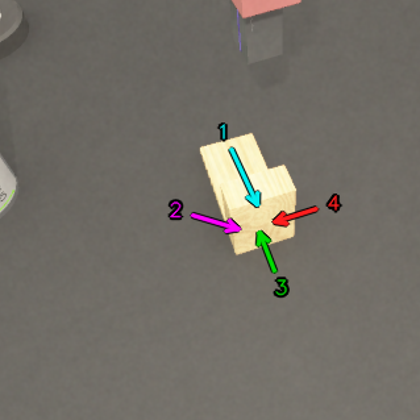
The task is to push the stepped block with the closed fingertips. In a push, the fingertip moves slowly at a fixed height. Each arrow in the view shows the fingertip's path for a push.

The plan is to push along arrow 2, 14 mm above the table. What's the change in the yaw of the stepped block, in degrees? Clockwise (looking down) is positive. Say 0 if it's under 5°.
-33
